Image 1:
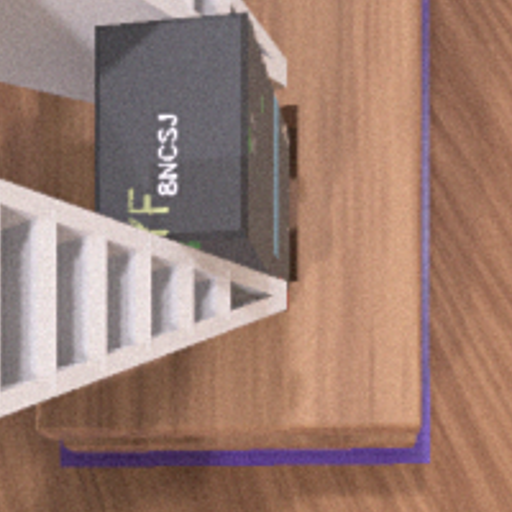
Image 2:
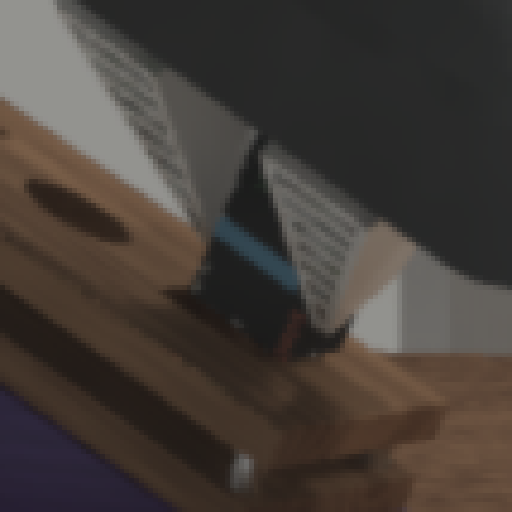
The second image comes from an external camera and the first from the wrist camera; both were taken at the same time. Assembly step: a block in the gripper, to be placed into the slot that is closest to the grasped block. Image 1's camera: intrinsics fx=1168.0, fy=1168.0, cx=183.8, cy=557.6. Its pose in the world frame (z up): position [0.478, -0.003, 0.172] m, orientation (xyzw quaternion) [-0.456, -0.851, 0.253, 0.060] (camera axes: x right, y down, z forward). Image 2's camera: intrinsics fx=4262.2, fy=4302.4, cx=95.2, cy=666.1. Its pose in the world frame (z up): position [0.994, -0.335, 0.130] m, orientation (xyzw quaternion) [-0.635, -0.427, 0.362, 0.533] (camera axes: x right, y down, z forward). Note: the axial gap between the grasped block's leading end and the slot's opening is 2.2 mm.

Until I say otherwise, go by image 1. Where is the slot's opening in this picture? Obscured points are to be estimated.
[233, 196]

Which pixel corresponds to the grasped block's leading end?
[229, 228]

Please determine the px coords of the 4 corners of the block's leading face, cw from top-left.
[174, 152], [284, 144], [284, 307], [174, 312]

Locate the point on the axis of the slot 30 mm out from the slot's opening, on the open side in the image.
[200, 88]

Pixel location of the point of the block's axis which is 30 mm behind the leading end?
[176, 140]

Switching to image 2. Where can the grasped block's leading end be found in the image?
[263, 324]

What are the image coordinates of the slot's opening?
[236, 321]

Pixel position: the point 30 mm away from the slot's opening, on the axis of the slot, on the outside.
[310, 146]

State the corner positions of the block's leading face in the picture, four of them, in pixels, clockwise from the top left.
[192, 295], [243, 285], [333, 352], [283, 363]

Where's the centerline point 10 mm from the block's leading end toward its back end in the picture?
[287, 267]

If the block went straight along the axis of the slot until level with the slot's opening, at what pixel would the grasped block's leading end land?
[257, 336]

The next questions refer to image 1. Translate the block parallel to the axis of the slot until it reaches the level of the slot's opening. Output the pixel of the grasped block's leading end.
[231, 234]

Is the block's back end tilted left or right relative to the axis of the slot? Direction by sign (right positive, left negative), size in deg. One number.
-4

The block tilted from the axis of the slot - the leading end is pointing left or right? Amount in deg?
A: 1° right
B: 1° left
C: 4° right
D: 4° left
C

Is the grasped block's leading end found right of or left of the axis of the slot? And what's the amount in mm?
Left, 1.7 mm

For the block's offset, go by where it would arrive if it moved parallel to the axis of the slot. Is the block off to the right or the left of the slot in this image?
The left

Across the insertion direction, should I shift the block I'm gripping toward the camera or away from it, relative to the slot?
I should shift it away from the camera.

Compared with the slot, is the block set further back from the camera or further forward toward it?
Further forward

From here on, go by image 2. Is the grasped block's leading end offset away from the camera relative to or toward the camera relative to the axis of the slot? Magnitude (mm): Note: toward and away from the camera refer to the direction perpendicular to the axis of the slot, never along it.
Toward, 2.6 mm

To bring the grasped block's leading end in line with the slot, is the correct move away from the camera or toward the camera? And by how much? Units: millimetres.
Away, 2.6 mm
